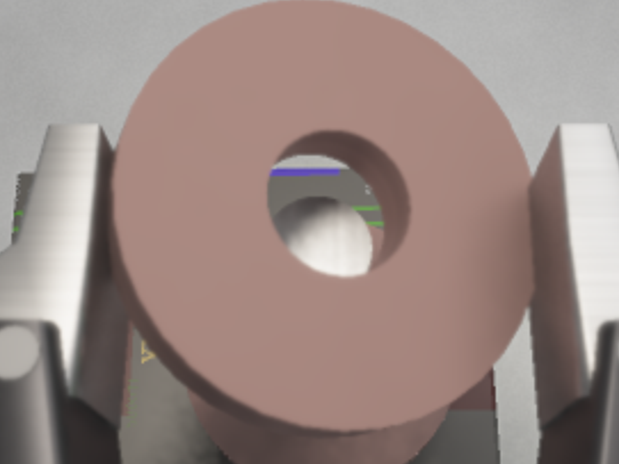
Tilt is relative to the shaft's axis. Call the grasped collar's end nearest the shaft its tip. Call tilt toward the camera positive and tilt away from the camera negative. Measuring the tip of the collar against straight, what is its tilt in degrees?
-3°

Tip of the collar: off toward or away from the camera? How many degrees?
Away, 3°

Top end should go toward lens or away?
away

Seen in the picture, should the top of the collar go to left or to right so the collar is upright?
left

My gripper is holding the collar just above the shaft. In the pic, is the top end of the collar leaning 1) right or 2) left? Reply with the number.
1
